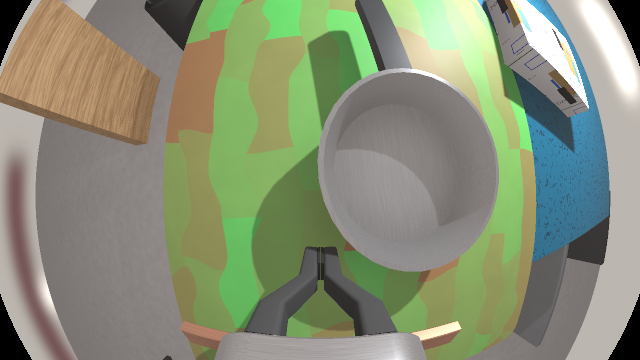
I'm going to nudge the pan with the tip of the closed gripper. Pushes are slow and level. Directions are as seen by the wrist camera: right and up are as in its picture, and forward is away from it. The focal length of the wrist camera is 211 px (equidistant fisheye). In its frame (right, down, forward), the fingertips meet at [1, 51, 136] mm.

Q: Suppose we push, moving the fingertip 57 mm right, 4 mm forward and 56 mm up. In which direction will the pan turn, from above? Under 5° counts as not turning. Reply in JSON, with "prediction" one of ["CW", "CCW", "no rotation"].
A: {"prediction": "no rotation"}

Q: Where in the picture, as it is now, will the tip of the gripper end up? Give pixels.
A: [403, 172]
